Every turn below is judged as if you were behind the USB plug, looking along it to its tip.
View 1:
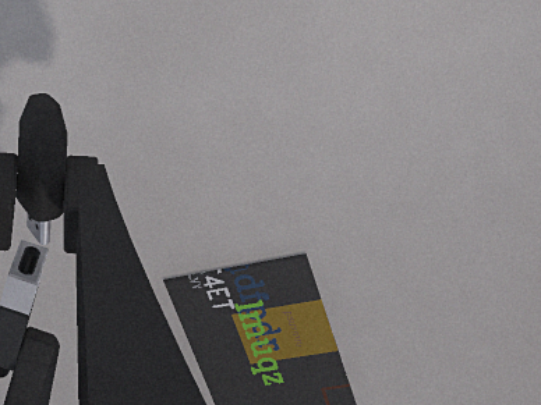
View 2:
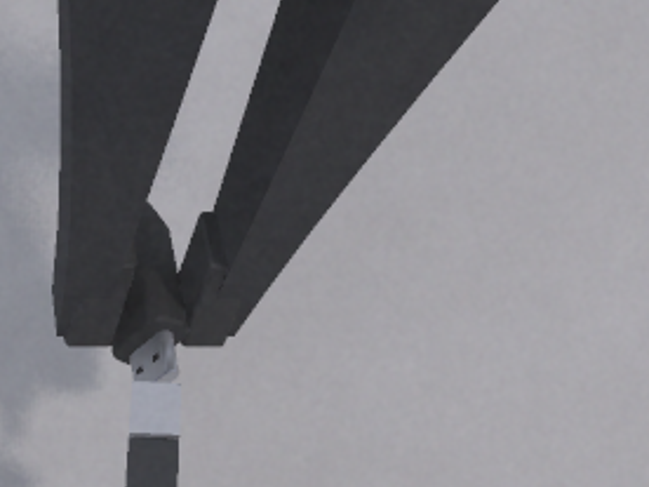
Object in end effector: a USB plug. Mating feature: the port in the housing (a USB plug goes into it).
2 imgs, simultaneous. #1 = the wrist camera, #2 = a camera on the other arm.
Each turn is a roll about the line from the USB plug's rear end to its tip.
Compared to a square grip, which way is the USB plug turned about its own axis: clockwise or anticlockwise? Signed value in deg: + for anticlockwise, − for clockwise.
28
